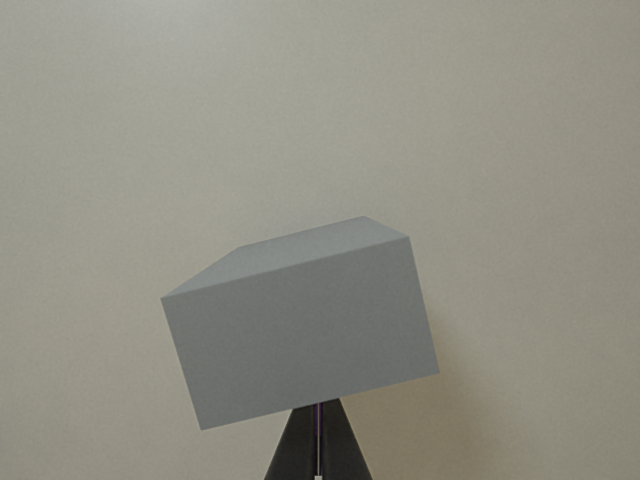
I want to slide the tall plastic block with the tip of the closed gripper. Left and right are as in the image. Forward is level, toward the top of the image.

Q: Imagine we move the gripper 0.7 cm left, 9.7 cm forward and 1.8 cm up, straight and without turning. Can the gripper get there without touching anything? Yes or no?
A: No

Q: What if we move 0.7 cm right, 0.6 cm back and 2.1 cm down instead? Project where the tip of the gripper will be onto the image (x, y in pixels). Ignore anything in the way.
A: [336, 393]

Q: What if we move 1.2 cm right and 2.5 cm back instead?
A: [352, 474]

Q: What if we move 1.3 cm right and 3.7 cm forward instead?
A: [357, 300]

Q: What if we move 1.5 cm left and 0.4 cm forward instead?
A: [274, 394]

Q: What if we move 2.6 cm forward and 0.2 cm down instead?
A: [318, 332]
